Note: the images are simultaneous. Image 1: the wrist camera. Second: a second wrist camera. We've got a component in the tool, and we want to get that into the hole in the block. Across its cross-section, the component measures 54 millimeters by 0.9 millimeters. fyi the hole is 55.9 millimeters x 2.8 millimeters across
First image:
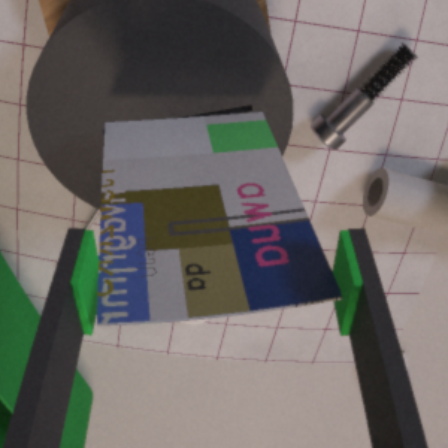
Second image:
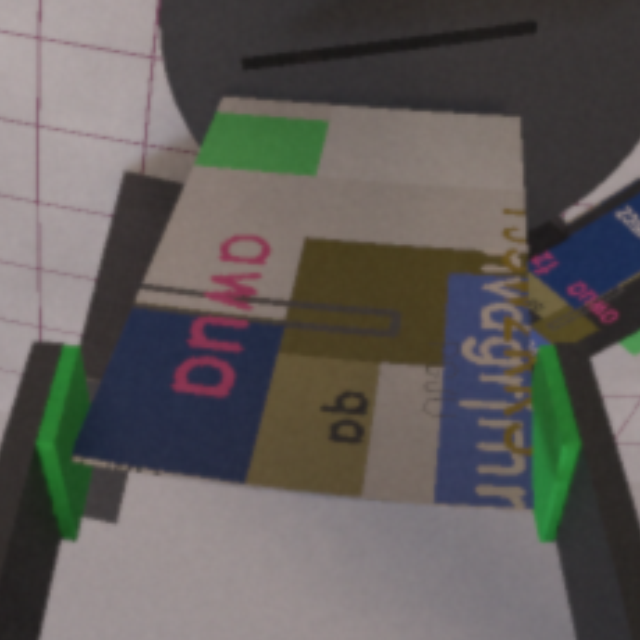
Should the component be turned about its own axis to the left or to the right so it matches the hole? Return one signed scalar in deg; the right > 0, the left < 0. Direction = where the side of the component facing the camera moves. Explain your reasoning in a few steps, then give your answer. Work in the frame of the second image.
Across its leading end, its midline runs from (230, 98) to (511, 118)
Matched to the hole, that would run from (233, 118) to (512, 97)
So it's rolled about 10° to the right
So: -10
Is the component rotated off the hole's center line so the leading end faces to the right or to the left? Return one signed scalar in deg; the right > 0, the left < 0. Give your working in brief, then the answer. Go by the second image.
Leading end at (370, 109)
50 mm back along its center line: (335, 292)
If it were straight, that would be at (366, 291)
The difference has a component of 30.7 px to the left
At about 7.18 px/mm, that's 30.7 / 7.18 = 4.3 mm
Its tail end leans asin(4.3 / 50) = 5° that way, so its leading end points to the right
So: +5
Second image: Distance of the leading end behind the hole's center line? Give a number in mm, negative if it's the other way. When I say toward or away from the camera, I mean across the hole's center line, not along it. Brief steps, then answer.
The second image: leading end at (370, 109), hole at (388, 46)
The first image: leading end at (184, 118), hole at (176, 121)
Let g be the gap along the axis, d the offset away from the second image's camera, and s the offset to the right in the second image
s ≈ -3.3 mm
In the second image it looks 11.3 mm out along the axis: 0.46 g + 0.89 d + 0.02 s = 11.3
In the first image it looks -0.9 mm out along the axis: 0.52 g - 0.85 d + 0.06 s = -0.9
Solving: g = 10.6 mm, d = 7.3 mm
So: +7.3
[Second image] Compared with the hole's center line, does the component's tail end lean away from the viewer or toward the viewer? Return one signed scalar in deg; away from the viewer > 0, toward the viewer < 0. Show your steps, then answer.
If it were straight, the component would be seen about 31° from end-on
It's seen about 32° from end-on
Its tail end leans 32 - 31 = 1° away from the viewer, so its leading end points toward the viewer
So: +1
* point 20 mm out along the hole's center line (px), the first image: (176, 152)
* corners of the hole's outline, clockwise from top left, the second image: (240, 57), (536, 20), (537, 33), (243, 70)
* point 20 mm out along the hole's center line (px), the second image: (389, 100)
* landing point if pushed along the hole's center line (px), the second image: (370, 80)
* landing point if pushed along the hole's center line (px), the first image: (184, 103)
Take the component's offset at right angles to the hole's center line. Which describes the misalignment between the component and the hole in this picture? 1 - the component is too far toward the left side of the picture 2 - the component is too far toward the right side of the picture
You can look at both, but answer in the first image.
2
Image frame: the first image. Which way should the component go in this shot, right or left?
It should go left.
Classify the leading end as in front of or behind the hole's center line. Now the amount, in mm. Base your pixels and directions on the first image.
7.5 mm in front
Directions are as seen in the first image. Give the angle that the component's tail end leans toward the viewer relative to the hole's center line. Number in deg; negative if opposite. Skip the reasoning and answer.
+1
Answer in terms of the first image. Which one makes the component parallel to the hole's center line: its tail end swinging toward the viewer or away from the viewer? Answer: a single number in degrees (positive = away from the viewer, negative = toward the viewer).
+1
